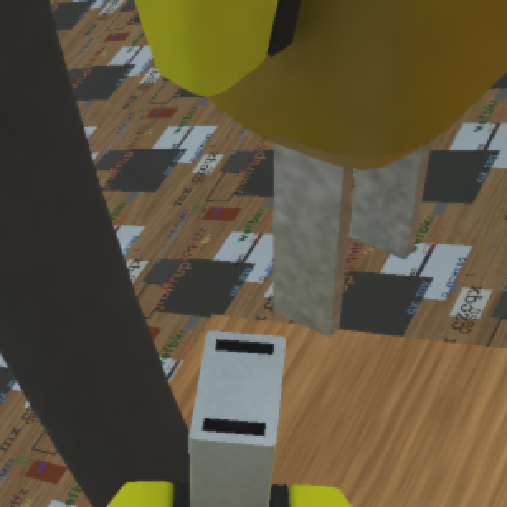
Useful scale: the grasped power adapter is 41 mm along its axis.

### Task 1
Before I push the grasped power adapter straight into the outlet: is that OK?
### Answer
No. Tilt the grasped power adapter's tail end 4 degrees right and 2 degrees to the far side, pivoting on its tip. Roll it 32 degrees counterclockwise, as seen from its tail end. Shift the grasped power adapter 9 mm left and 2 mm to the far side. Then guide it straight in.
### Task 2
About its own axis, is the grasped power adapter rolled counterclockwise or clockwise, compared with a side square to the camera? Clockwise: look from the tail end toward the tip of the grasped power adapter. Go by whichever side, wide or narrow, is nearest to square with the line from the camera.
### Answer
clockwise
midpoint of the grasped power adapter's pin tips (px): (344, 283)
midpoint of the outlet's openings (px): (239, 385)
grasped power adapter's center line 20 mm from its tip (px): (363, 68)
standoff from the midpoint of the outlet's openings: 16 mm
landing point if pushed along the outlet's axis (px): (323, 403)
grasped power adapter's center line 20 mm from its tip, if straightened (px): (382, 63)
